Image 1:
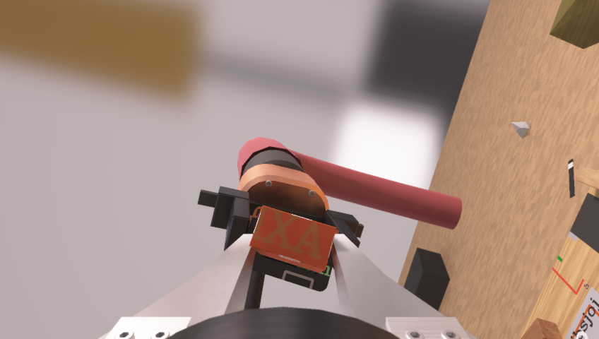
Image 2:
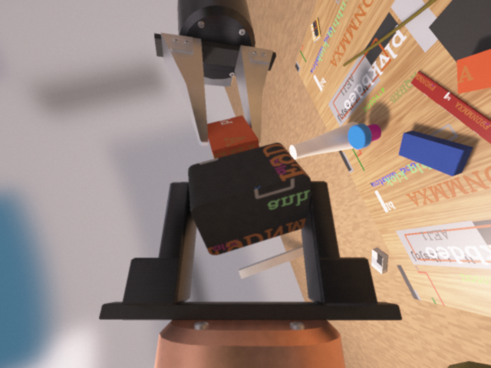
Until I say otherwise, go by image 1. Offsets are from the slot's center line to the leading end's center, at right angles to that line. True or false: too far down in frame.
True
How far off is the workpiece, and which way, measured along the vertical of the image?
1.0 mm toward the bottom
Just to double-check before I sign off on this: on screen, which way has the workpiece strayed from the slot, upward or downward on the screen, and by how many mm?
Downward, 1.0 mm
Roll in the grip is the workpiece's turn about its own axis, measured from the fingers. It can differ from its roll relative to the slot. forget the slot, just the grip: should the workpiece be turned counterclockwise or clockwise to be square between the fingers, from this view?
counterclockwise
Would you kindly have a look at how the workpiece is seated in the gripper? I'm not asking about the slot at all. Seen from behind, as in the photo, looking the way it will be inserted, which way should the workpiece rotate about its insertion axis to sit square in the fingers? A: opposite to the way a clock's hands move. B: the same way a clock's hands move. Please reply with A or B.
A
